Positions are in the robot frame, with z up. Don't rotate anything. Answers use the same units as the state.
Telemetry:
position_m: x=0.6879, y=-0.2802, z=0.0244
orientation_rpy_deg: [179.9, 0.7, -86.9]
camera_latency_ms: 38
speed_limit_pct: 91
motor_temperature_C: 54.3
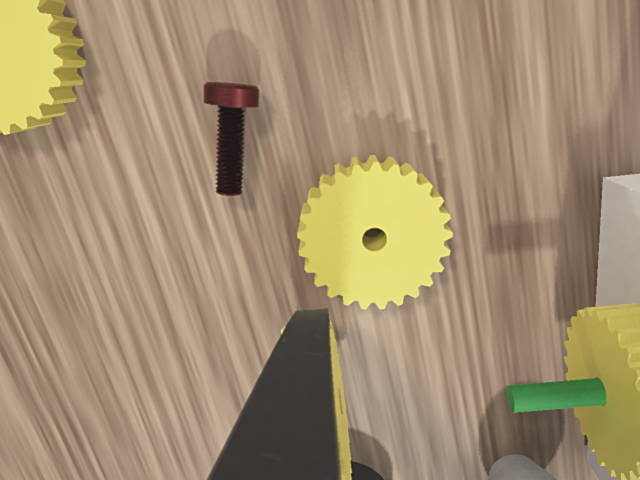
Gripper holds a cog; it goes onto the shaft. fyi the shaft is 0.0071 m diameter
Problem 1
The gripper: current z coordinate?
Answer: 0.0244 m
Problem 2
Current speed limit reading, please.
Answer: 91%
